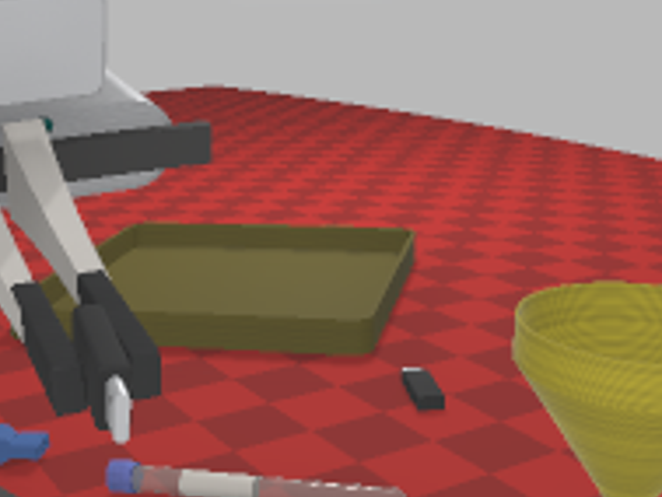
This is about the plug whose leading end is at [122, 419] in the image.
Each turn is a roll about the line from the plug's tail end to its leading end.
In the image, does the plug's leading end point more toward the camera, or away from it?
Toward

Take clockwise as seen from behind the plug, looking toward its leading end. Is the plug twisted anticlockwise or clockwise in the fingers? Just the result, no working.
Anticlockwise
